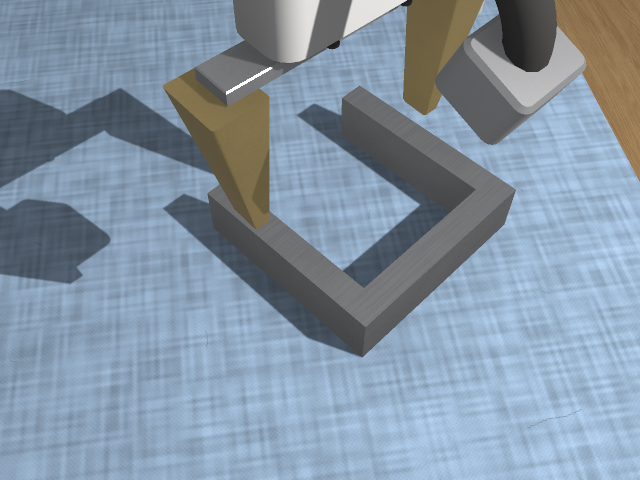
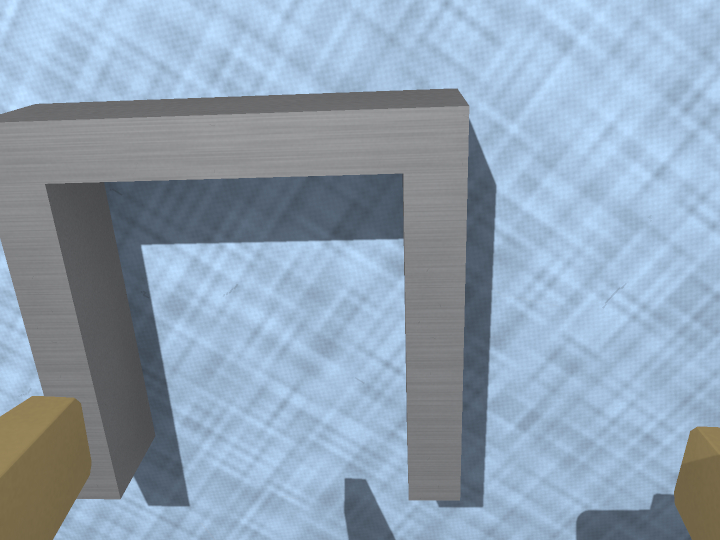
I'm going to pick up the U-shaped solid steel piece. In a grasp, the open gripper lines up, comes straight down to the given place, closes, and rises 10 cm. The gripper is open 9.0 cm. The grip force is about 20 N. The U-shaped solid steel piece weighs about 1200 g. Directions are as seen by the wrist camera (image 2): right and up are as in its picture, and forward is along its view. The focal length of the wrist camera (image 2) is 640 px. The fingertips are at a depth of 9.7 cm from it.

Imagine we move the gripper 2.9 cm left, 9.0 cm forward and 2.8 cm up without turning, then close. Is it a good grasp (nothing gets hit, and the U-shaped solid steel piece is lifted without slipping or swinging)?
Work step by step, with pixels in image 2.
Open fingertips: [118, 259] and [424, 271]
Their height above the table: 1.3 cm
Way in: a finger hits the U-shaped solid steel piece at [446, 319].
Answer: No.

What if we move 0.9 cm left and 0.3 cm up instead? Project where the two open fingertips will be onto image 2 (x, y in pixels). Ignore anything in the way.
[30, 414] and [623, 442]

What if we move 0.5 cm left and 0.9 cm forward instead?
[79, 419] and [620, 445]
